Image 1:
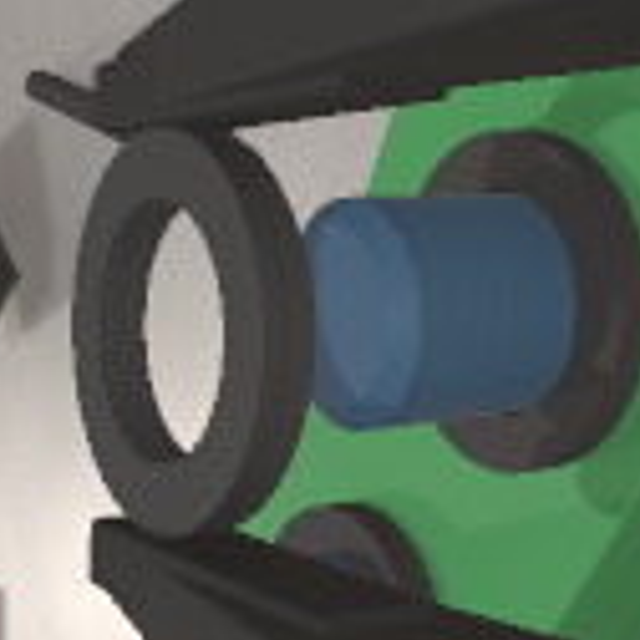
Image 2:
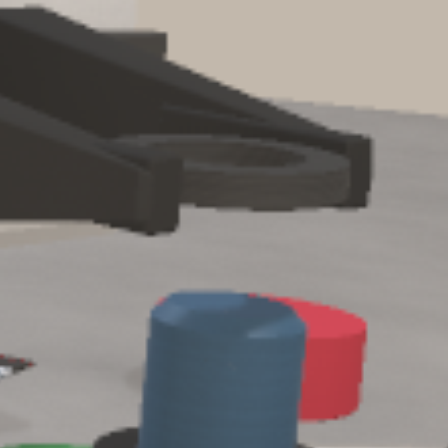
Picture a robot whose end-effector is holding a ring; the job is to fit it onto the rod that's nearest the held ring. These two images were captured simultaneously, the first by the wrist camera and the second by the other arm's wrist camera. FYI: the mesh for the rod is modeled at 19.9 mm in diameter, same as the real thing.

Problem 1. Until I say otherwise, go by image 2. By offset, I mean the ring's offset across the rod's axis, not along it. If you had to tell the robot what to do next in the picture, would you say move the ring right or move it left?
I'd say move it right.
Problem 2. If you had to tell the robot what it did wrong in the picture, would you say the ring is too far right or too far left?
I'd say it's too far left.
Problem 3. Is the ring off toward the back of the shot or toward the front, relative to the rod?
Toward the back
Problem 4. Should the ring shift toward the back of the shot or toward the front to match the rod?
Toward the front
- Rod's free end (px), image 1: (329, 316)
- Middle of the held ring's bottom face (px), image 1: (205, 330)
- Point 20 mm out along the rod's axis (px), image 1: (122, 331)
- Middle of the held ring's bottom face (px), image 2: (224, 188)
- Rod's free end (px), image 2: (230, 303)
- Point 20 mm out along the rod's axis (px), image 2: (245, 145)
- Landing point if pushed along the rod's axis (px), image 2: (213, 298)
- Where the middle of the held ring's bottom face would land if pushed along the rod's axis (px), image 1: (350, 319)
